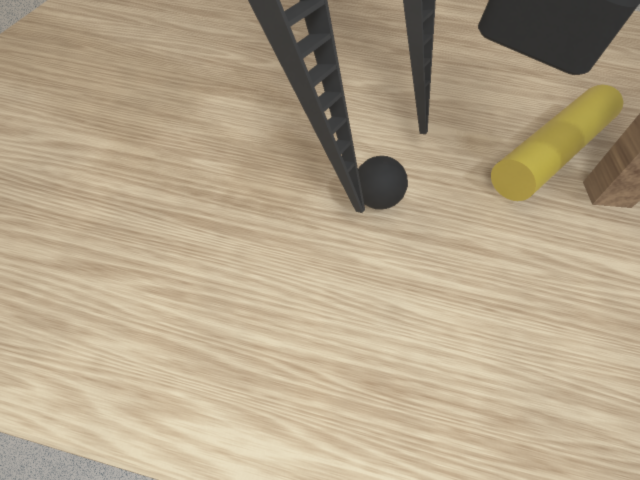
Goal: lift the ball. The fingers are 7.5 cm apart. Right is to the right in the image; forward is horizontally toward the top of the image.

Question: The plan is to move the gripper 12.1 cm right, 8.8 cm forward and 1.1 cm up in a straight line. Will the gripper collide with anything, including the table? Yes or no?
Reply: No
